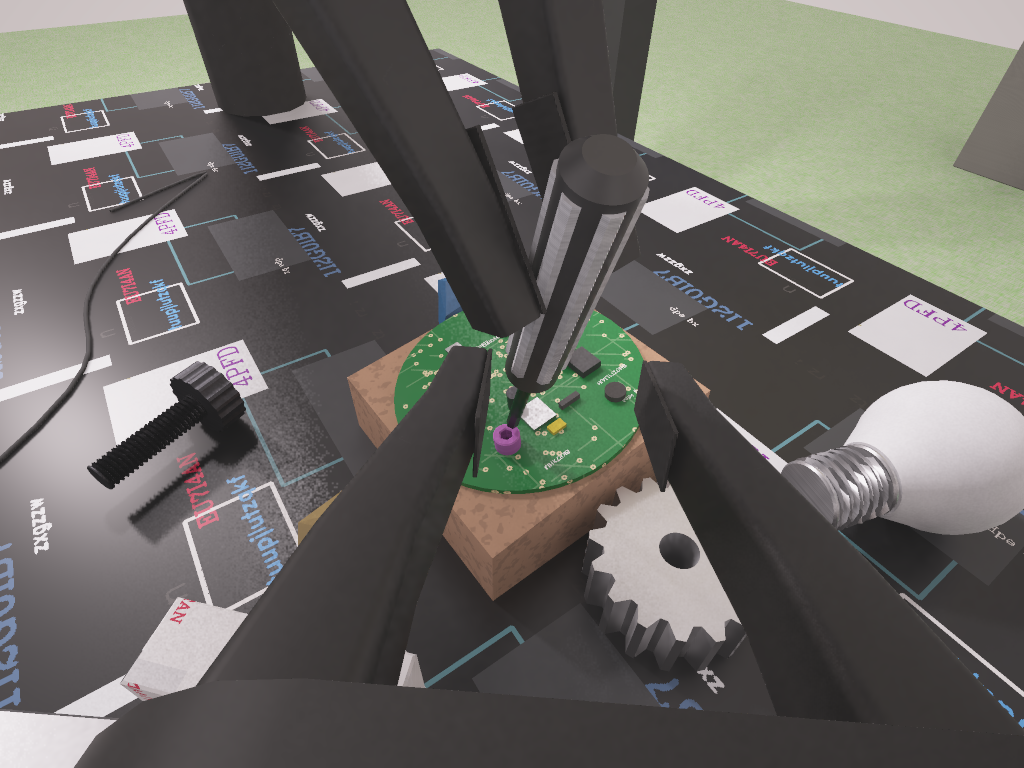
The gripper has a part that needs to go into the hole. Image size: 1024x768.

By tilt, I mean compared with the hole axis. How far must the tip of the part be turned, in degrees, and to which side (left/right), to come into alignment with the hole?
10 degrees, right
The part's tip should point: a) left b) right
b
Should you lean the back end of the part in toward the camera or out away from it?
away
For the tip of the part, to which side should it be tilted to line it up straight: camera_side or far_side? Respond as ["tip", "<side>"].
["tip", "camera_side"]
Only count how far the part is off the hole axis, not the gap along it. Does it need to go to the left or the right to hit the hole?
left
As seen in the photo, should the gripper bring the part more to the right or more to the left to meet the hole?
It should bring it more to the left.
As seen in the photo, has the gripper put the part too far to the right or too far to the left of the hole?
It has put it too far to the right.
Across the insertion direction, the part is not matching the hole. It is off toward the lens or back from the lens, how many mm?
Back from the lens, 2.3 mm.
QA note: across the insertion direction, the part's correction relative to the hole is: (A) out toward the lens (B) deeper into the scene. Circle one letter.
A
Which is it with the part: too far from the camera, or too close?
Too far from the camera, 2.3 mm.
